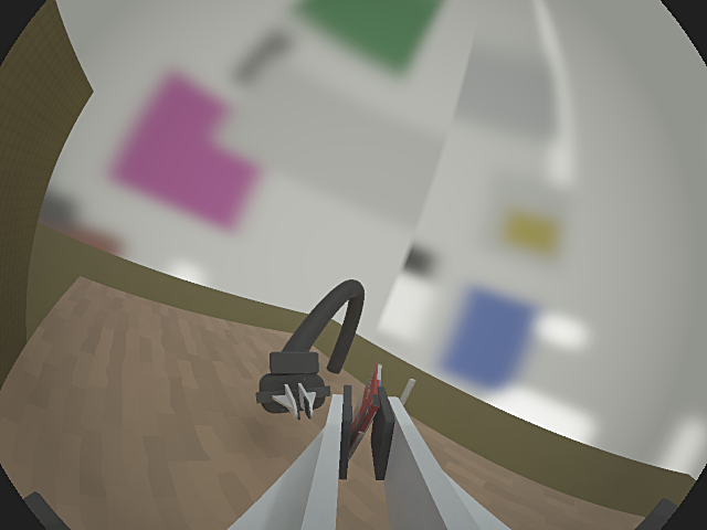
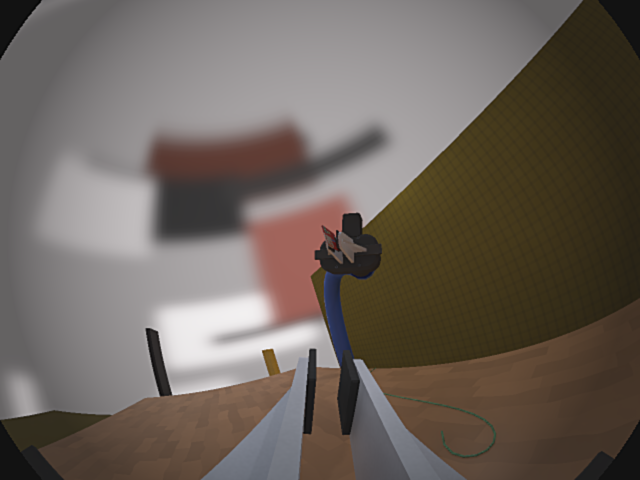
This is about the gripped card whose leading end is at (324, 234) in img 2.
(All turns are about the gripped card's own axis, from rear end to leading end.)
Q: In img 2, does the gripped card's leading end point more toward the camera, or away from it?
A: toward

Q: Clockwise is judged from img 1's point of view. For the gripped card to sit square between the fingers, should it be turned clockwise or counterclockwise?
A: counterclockwise

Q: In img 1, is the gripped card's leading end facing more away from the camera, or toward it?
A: away

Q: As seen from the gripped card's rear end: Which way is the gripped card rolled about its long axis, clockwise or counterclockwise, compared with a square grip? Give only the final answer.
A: clockwise

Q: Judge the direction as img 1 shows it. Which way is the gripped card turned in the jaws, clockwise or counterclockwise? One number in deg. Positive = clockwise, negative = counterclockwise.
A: 17
